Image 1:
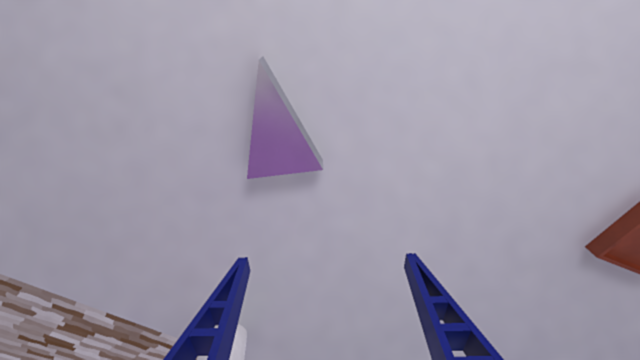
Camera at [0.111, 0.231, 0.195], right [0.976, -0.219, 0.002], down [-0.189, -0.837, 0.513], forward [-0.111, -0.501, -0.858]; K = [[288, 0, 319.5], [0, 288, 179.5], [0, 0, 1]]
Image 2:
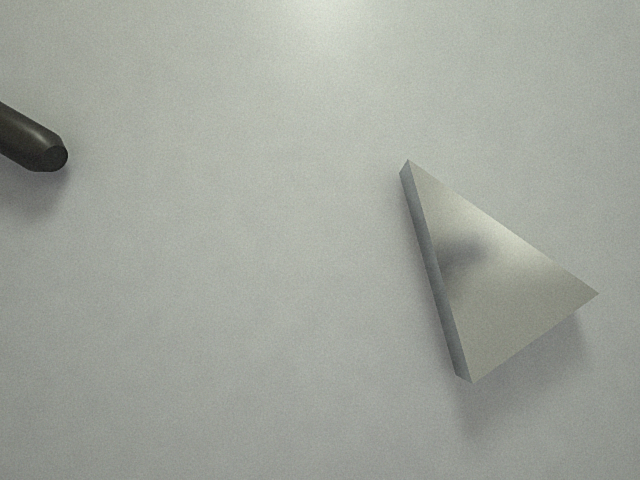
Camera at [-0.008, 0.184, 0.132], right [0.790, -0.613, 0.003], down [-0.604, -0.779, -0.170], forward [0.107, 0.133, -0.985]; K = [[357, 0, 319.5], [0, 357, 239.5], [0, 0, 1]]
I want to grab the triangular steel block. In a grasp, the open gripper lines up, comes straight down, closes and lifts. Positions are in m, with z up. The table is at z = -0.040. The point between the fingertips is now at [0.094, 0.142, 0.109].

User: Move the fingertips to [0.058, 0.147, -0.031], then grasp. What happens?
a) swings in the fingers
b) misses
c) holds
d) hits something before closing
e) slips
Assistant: c
